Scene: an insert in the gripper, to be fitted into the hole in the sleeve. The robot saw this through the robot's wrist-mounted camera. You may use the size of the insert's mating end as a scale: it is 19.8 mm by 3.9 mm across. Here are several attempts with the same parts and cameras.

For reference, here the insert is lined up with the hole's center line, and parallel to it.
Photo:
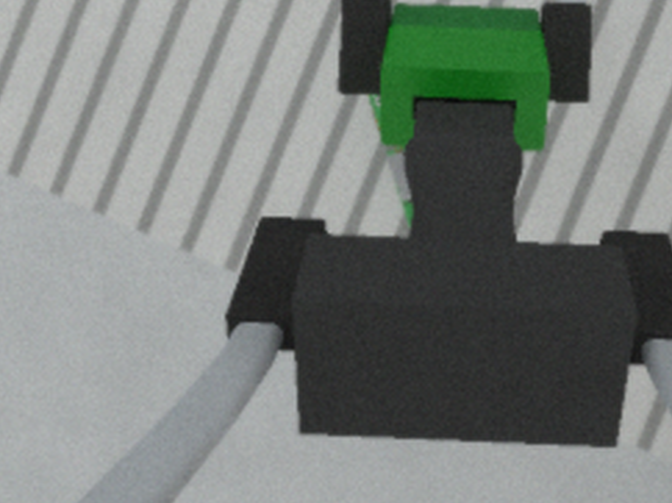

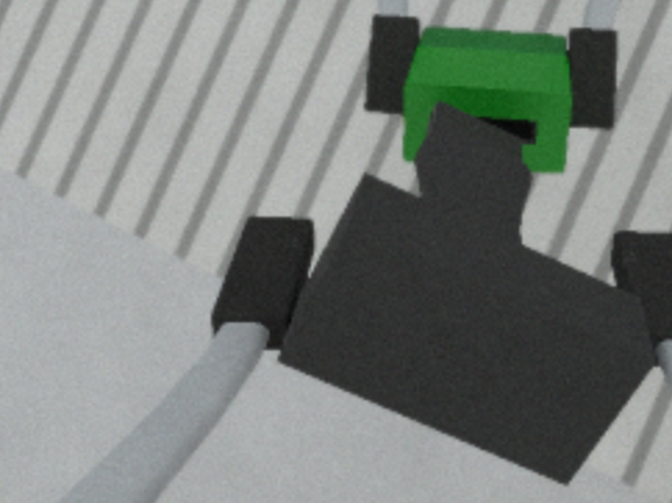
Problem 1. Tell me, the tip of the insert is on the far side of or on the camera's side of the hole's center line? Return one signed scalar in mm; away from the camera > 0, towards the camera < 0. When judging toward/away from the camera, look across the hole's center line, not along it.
-0.7
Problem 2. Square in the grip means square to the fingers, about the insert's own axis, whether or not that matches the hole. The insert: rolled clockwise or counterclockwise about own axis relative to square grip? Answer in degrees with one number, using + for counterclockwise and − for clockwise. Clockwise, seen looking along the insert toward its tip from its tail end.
-24
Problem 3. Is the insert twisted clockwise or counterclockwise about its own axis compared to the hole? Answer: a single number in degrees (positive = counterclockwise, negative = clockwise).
-24
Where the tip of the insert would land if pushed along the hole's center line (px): (475,125)

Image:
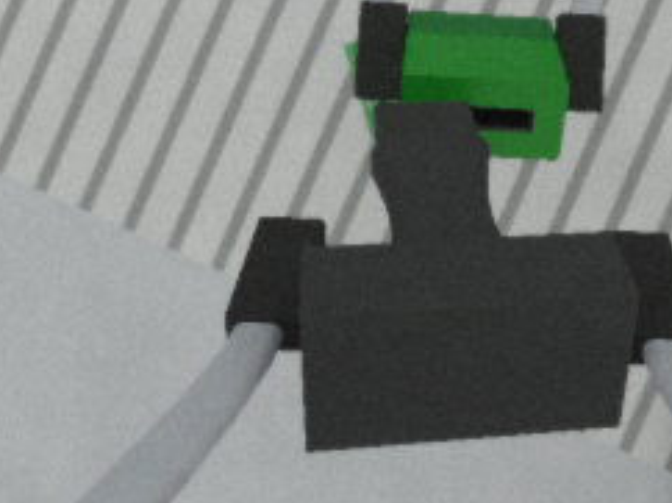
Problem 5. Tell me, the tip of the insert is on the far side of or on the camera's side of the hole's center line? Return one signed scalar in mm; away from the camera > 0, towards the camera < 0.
-3.1
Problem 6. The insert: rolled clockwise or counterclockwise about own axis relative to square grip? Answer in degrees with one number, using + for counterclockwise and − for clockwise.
0
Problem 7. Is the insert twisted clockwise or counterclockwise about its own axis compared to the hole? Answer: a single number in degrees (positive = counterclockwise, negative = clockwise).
2
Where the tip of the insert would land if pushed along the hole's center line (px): (421,106)

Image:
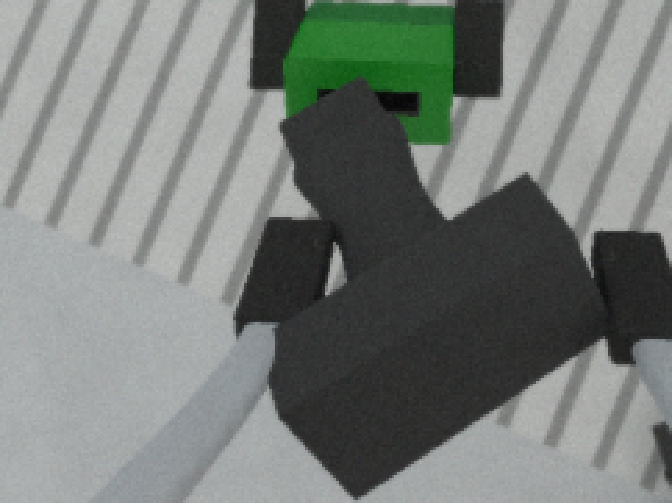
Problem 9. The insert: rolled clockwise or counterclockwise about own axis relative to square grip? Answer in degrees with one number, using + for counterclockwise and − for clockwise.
24
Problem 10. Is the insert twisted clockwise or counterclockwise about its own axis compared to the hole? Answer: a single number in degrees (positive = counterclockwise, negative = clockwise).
25
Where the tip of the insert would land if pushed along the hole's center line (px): (326,96)

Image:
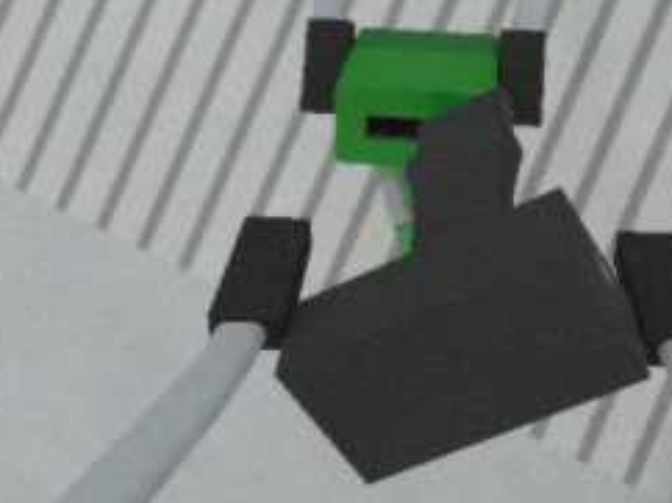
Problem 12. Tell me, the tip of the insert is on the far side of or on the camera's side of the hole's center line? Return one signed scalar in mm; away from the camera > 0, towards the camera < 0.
-9.0
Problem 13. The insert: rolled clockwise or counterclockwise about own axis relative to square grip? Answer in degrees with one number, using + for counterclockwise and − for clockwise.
31
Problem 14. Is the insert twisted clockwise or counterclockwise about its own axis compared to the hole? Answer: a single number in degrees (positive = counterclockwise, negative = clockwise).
31
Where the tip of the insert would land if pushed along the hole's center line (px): (465,101)

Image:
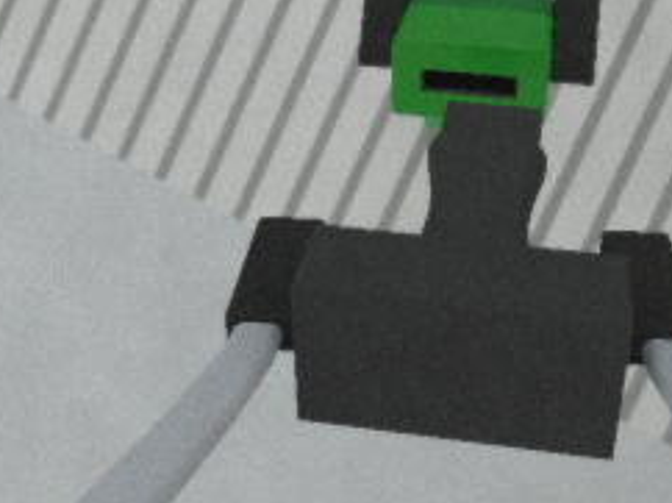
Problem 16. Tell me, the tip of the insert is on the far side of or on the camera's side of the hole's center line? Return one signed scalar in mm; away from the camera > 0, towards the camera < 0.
-1.6
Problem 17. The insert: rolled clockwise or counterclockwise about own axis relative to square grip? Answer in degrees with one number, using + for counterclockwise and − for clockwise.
0
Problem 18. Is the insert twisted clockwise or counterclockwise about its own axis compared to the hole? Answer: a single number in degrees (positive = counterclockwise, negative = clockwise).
0
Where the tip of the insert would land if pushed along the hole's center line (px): (498,83)

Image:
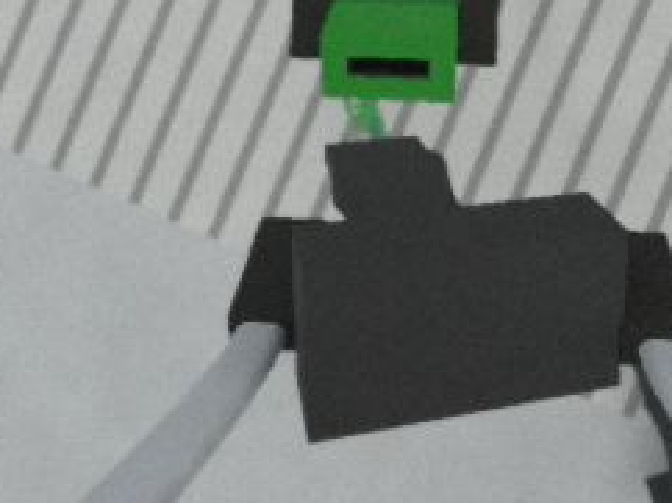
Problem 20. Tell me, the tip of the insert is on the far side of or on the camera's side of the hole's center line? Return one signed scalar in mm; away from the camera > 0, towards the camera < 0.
-2.9
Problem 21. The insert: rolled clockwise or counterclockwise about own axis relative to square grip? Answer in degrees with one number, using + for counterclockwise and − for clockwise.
2
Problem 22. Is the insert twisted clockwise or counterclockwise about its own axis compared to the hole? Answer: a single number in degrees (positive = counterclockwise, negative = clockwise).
0
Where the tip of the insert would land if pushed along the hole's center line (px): (388,57)

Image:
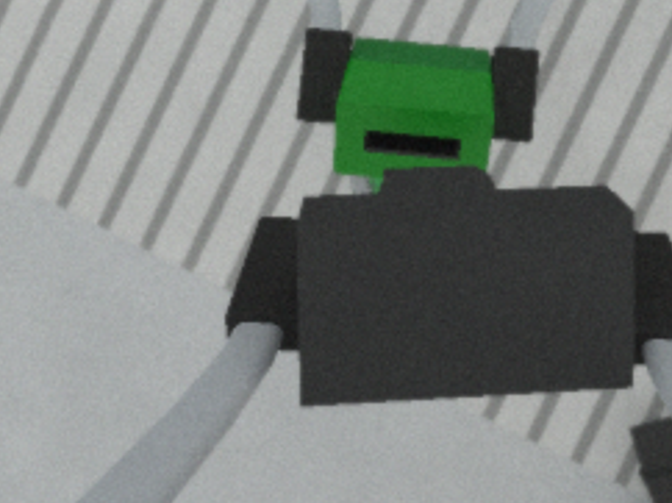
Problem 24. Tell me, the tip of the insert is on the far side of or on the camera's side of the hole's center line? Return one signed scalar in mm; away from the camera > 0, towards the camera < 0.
0.4
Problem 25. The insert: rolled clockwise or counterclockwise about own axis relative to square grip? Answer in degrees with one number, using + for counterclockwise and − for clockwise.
3
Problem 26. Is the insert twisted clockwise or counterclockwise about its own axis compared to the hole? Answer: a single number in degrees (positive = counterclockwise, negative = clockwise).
5
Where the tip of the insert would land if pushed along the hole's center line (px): (431,148)
